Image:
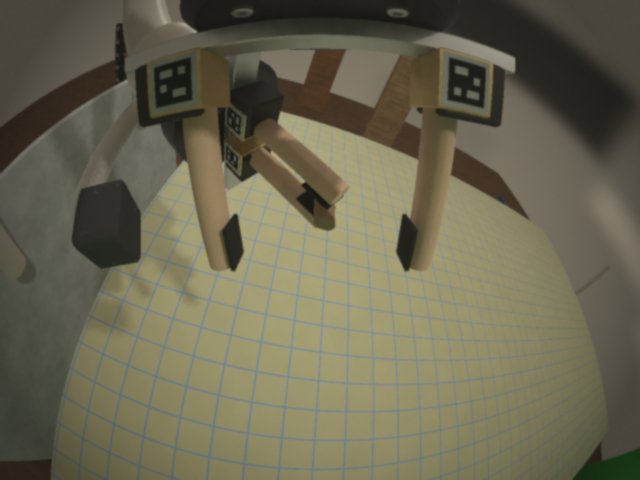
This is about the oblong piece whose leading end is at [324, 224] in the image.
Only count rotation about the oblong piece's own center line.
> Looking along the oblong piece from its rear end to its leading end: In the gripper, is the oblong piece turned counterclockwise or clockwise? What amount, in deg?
10 degrees counterclockwise

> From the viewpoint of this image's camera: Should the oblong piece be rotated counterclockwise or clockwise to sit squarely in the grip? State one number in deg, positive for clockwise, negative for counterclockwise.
-10

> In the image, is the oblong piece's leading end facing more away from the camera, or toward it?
Toward
